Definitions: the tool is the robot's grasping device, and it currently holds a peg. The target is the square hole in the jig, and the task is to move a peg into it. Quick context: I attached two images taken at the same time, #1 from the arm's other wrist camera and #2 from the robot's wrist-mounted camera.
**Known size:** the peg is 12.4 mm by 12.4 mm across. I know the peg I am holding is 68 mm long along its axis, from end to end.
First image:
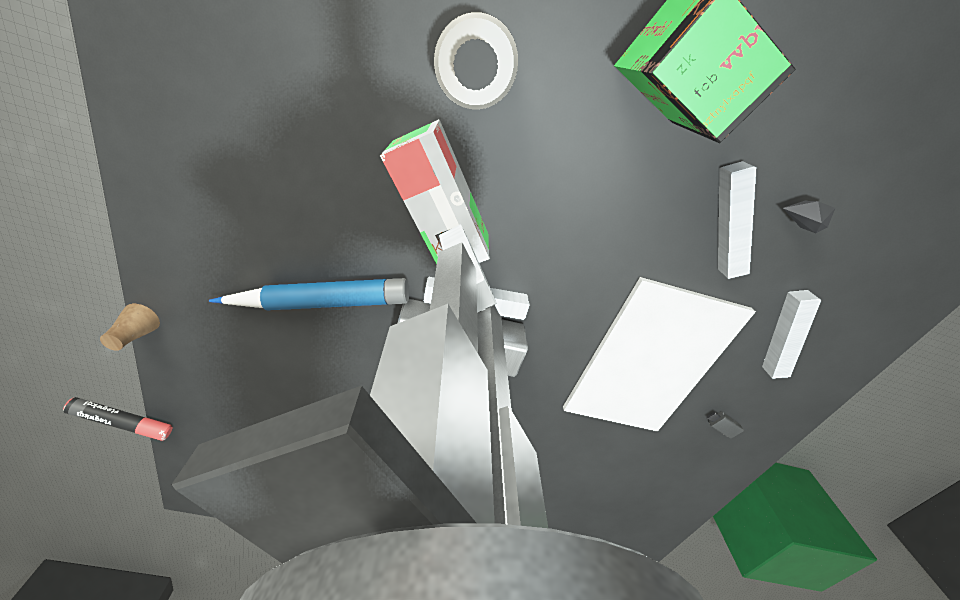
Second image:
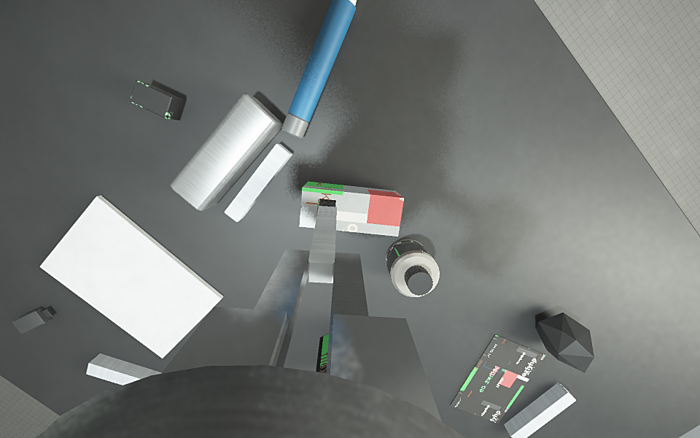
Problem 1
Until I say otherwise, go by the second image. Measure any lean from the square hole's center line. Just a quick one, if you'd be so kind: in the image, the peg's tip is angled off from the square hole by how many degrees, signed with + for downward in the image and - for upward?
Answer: -11°

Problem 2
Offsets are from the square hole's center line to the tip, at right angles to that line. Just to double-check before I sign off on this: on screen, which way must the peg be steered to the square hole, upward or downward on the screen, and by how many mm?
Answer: Upward, 3.5 mm

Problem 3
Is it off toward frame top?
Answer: No

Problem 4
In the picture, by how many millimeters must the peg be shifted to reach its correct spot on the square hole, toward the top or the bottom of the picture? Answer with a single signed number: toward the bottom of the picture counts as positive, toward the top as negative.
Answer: -3.5 mm

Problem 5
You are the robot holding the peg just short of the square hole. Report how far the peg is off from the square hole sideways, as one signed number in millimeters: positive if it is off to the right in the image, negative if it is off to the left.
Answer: +1.0 mm
